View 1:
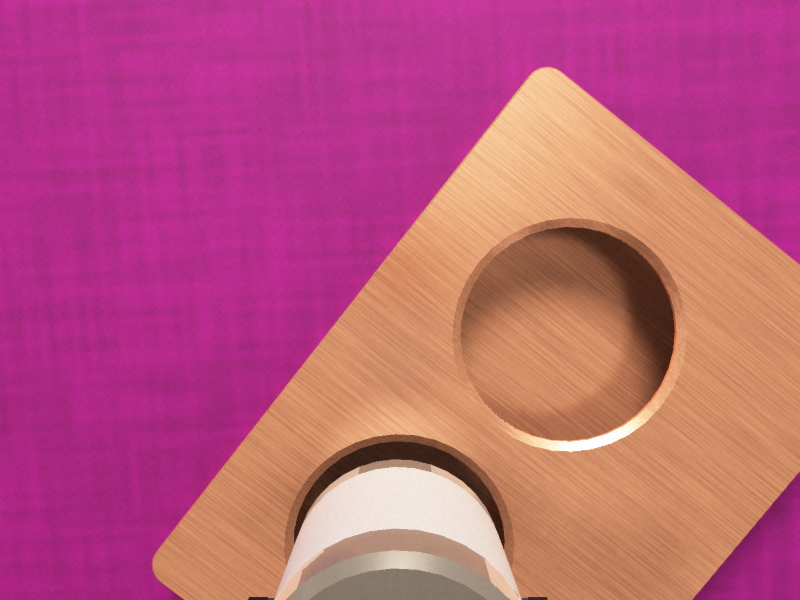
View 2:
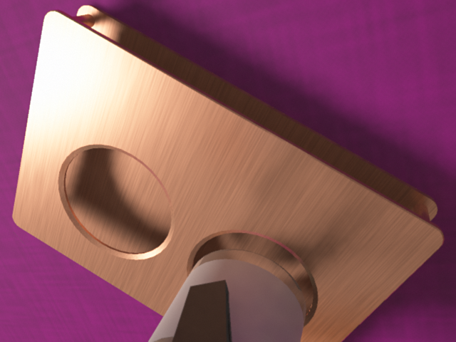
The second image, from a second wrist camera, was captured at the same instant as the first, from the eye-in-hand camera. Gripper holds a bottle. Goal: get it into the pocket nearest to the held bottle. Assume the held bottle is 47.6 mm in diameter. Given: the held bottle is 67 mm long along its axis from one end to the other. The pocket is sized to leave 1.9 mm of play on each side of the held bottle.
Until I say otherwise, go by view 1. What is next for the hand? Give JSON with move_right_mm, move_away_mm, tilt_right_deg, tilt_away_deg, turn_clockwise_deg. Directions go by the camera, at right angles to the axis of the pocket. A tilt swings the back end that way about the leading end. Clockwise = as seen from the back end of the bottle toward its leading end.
{"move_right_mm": 0.2, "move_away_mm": -0.3, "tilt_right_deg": 0, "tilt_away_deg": 0, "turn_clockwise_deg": 0}
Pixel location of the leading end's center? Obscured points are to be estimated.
(398, 556)
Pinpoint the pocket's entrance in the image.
(399, 547)
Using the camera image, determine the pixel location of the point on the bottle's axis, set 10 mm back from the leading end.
(398, 575)
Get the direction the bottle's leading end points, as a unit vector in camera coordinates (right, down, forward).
[0.00, -0.07, 1.00]
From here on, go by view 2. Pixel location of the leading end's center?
(246, 295)
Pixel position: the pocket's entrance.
(249, 287)
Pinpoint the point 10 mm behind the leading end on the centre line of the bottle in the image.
(239, 313)
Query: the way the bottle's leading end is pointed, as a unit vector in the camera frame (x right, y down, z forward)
[0.32, -0.43, 0.84]
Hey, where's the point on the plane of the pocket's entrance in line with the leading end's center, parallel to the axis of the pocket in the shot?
(249, 287)
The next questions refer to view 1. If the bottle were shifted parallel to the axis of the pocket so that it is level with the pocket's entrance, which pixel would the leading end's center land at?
(398, 548)
